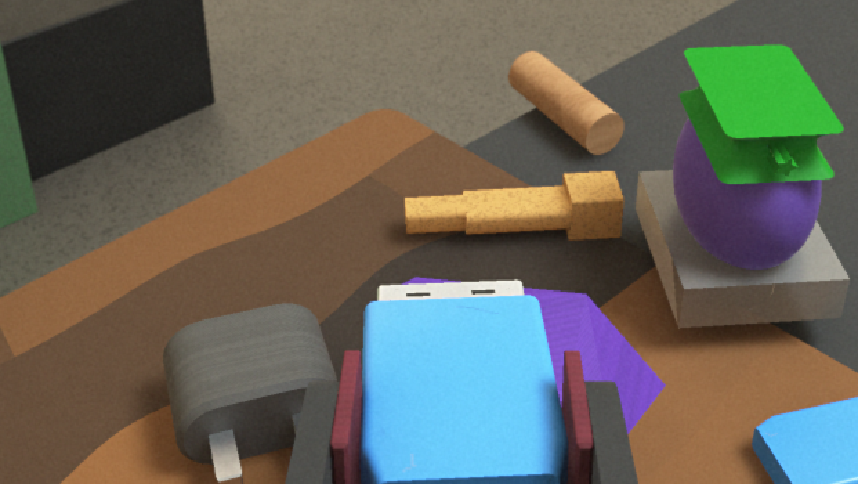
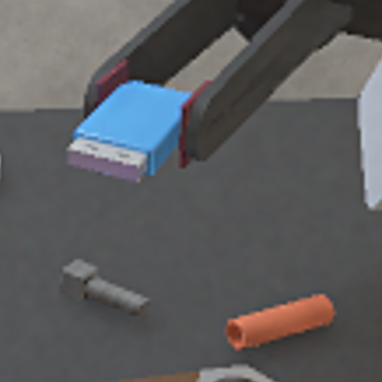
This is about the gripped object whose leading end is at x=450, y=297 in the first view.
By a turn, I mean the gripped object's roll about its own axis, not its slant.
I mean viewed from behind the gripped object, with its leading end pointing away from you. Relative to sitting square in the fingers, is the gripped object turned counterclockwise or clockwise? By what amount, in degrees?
0°
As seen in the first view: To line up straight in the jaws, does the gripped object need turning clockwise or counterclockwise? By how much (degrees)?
0°
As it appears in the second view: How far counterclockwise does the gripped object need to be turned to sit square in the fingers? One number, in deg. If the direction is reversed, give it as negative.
0
